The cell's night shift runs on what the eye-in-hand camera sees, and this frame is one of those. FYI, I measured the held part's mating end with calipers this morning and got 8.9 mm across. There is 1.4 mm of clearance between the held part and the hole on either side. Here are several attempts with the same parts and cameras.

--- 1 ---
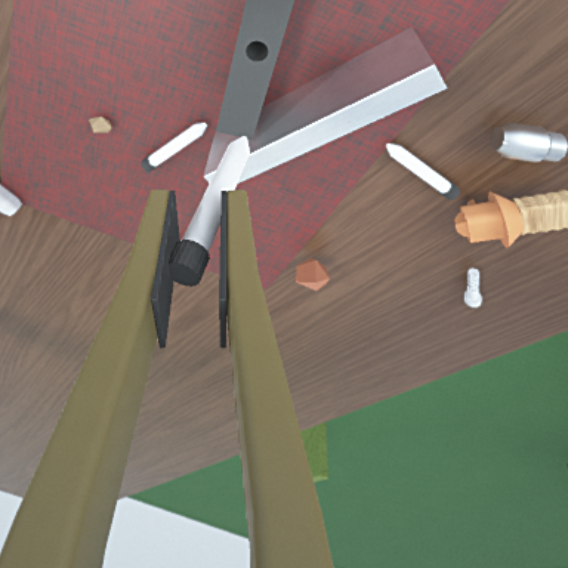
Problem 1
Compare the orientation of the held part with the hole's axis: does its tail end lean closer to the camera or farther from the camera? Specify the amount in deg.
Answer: 3° farther
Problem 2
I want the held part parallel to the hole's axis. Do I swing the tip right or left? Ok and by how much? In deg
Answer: 10° left
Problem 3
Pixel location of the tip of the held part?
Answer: (244, 137)

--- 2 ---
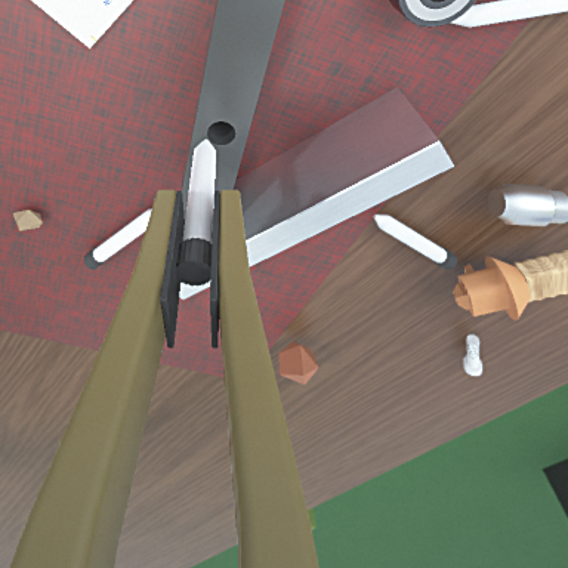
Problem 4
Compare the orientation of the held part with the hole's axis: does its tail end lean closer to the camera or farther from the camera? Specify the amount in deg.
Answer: 1° farther
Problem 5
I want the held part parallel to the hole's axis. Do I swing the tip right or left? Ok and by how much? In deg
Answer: 0°
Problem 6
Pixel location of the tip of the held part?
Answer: (205, 141)

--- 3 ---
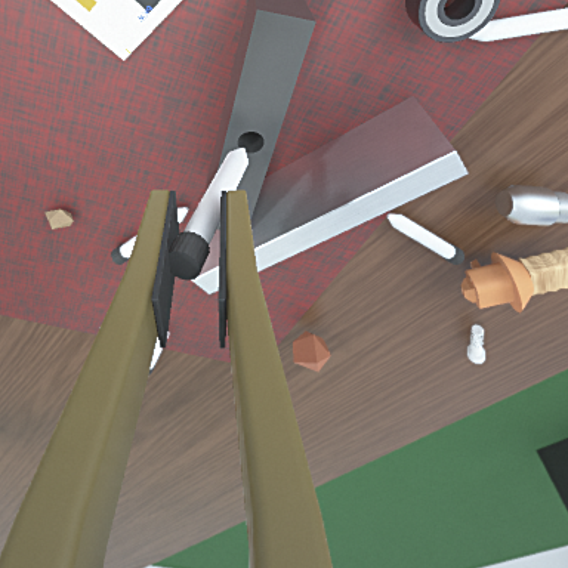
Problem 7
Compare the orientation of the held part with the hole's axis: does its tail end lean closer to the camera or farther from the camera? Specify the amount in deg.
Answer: 6° closer
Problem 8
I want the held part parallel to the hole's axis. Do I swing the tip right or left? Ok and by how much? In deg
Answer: 17° left
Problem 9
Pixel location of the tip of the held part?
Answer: (242, 149)

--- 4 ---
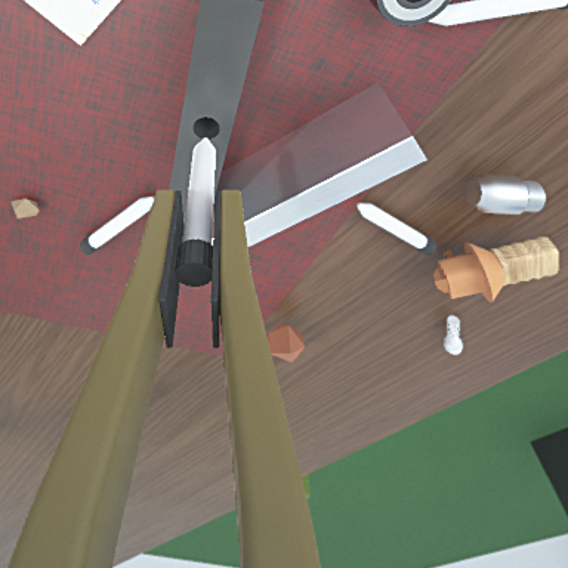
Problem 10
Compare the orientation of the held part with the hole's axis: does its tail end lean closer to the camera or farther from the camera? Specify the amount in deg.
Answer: 0°
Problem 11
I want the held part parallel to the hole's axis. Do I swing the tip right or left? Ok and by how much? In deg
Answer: 0°
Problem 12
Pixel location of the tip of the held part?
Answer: (205, 139)
